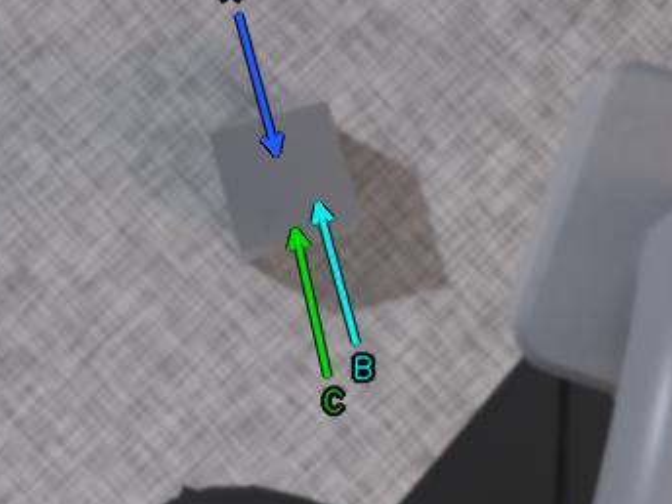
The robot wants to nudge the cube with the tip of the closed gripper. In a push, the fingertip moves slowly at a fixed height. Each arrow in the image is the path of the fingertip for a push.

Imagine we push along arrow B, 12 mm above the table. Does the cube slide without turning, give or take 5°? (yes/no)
no
